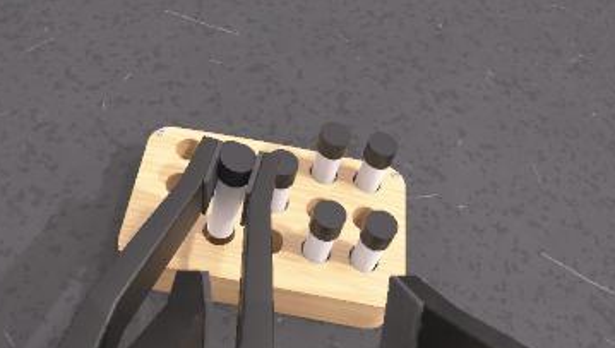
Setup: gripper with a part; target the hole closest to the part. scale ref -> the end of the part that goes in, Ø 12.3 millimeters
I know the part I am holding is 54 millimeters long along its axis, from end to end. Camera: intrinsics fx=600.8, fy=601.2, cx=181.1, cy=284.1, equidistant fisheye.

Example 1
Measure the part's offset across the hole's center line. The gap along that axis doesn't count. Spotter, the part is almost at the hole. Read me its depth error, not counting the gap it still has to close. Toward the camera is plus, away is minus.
-1.6 mm

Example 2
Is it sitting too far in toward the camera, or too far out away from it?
Too far out away from it

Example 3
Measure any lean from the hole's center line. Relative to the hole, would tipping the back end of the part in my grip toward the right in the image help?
No

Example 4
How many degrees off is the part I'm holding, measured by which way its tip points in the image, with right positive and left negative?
-5°

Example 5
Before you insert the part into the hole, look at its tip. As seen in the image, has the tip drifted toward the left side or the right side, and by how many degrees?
The left side, 5 degrees
